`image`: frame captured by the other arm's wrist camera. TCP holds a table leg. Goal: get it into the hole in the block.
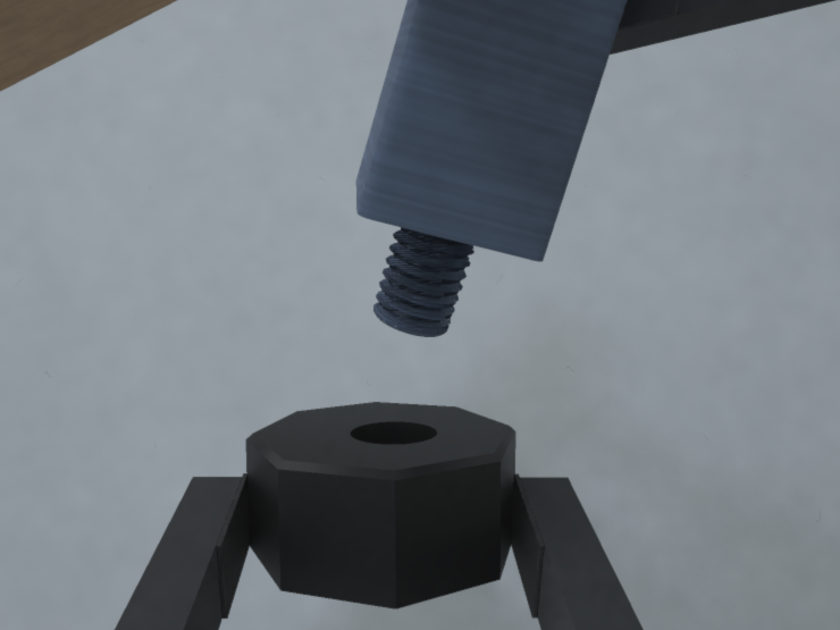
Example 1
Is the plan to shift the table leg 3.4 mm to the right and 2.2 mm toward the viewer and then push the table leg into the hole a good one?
No. That move goes the wrong way. Swing the table leg's rear end 15.8 deg to the left and 16.4 deg away from the viewer, pivoting on its tip. Move the table leg 3.4 mm to the left and 2.2 mm toward the viewer. Then guide it straight in.
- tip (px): [410, 320]
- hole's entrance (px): [393, 432]
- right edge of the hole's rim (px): [437, 432]
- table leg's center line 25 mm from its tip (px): [446, 199]
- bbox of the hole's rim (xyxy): [350, 421, 437, 444]
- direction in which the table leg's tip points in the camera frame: [-0.26, 0.90, 0.35]
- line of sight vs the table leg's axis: 69.4 deg
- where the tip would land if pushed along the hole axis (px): [410, 429]
